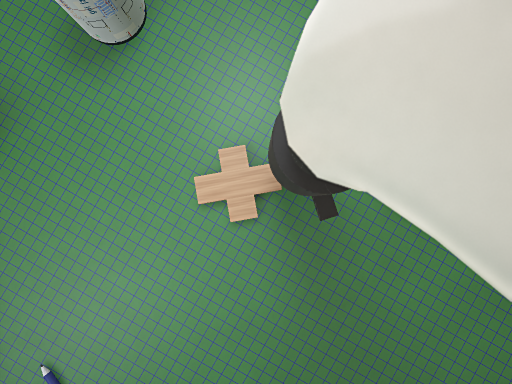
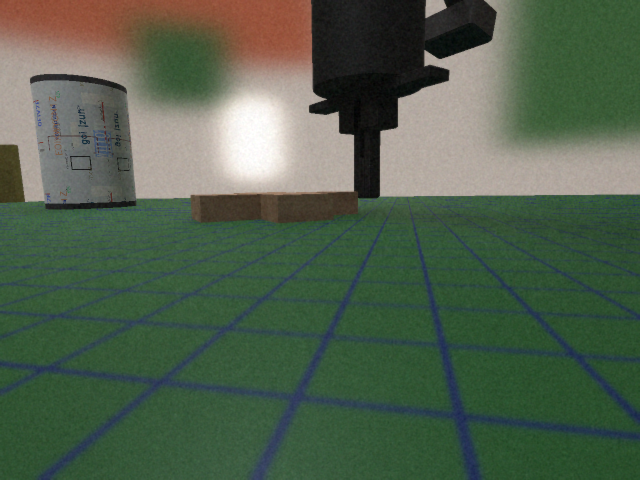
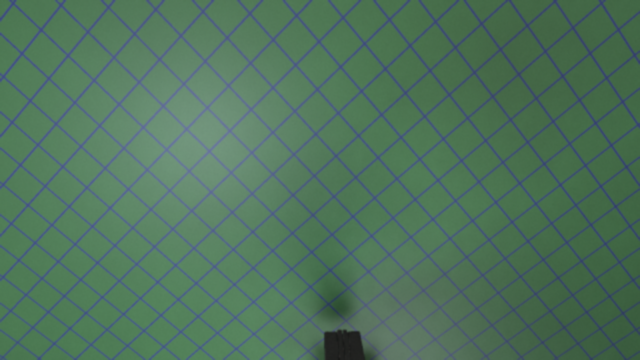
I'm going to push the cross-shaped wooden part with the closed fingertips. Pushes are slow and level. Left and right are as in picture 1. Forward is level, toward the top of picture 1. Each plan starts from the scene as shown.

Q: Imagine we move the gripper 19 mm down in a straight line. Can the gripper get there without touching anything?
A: No.

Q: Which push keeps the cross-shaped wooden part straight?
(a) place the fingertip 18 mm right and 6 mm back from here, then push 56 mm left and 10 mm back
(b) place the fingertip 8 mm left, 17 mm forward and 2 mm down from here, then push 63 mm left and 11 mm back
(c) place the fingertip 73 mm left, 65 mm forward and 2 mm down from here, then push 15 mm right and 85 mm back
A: (a)

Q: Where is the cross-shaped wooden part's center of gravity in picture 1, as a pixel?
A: (238, 183)
